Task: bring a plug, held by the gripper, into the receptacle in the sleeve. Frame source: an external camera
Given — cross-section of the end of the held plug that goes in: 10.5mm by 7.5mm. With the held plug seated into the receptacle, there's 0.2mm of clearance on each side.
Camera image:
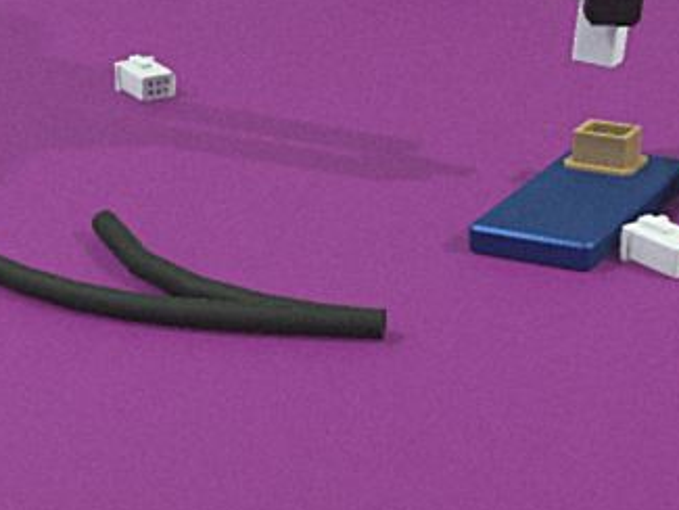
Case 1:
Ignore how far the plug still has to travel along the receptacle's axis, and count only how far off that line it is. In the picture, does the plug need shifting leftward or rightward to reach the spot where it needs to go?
It needs shifting rightward.

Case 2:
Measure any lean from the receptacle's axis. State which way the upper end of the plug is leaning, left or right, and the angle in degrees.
Right, 5 degrees

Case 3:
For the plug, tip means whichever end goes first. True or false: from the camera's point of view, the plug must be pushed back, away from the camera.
True

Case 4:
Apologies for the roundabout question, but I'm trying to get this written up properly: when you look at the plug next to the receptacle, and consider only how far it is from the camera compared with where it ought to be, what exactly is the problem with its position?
It's too close to the camera
